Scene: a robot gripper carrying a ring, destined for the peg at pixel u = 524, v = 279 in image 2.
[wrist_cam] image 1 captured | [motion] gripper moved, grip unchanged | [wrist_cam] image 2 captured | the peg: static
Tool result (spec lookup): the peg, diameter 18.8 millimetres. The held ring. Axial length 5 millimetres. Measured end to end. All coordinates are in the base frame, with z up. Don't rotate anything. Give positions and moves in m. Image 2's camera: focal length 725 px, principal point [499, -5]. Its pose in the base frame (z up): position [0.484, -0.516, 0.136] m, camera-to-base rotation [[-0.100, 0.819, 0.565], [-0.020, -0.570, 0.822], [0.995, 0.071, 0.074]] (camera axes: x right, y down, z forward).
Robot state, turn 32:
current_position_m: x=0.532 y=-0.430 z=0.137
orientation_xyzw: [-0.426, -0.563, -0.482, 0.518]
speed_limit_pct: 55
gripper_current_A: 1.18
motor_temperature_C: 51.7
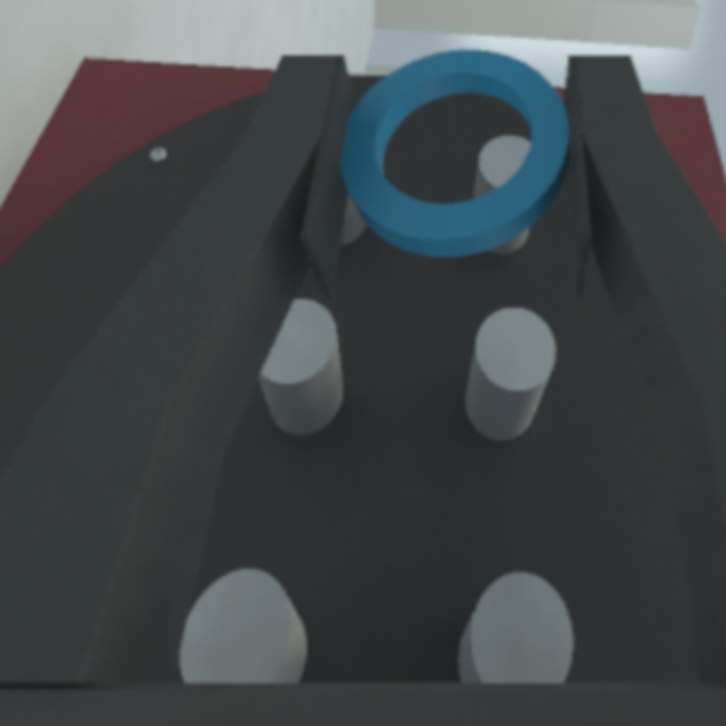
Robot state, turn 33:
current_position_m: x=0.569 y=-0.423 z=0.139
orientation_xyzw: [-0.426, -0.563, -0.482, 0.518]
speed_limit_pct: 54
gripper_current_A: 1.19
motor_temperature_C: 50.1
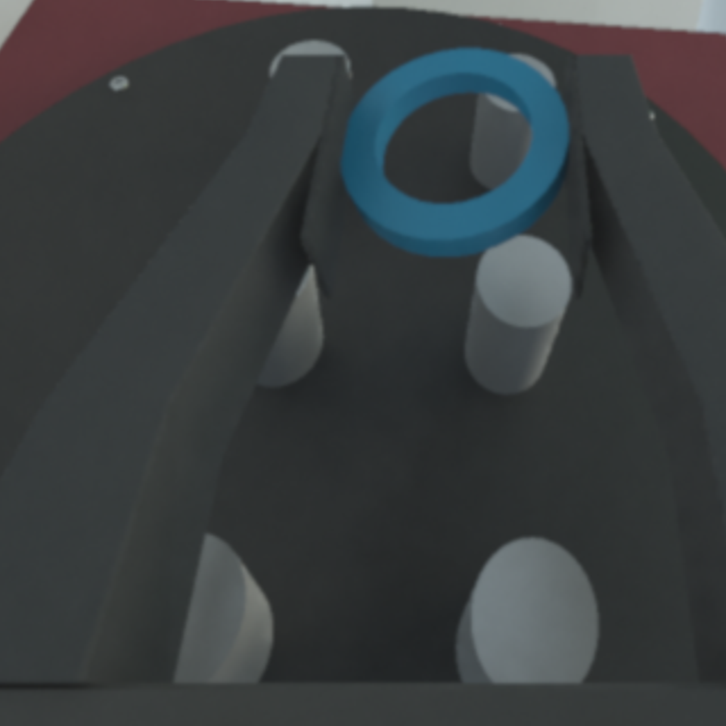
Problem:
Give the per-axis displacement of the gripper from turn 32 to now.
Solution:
x=0.037 y=0.007 z=0.002
